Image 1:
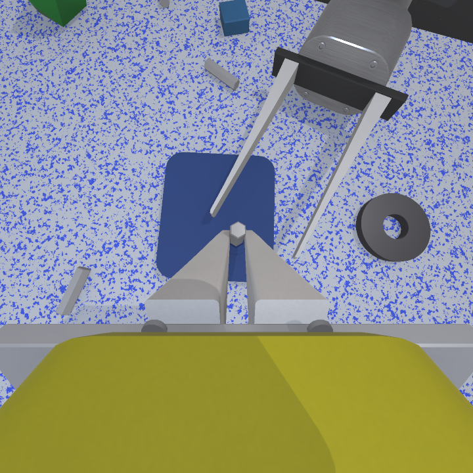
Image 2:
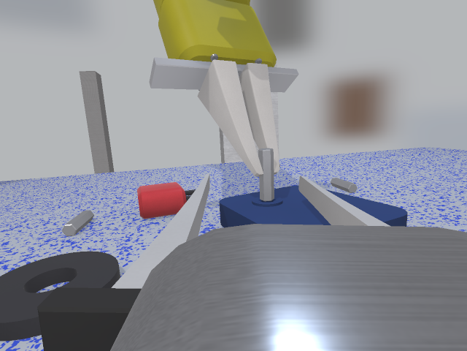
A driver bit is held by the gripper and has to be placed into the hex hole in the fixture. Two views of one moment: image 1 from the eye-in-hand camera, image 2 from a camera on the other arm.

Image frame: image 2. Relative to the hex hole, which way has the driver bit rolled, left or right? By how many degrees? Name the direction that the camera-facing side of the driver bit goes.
3° right
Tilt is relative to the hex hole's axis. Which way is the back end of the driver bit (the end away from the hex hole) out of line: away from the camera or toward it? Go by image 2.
Toward it
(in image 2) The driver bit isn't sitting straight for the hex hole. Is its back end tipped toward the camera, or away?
Toward
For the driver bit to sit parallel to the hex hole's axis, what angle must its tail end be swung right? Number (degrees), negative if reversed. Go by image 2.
0
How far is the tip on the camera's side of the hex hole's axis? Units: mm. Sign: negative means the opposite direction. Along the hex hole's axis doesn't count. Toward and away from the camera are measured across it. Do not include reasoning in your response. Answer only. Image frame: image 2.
0.0
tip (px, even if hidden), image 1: (236, 239)
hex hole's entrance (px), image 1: (236, 239)
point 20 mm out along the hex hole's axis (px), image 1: (236, 235)
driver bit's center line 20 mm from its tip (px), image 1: (237, 234)
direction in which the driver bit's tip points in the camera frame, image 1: [-0.04, 0.19, 0.98]
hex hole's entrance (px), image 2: (267, 199)
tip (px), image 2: (267, 199)
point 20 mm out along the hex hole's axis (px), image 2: (266, 168)
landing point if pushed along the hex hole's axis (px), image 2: (267, 199)
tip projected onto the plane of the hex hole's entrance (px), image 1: (236, 239)
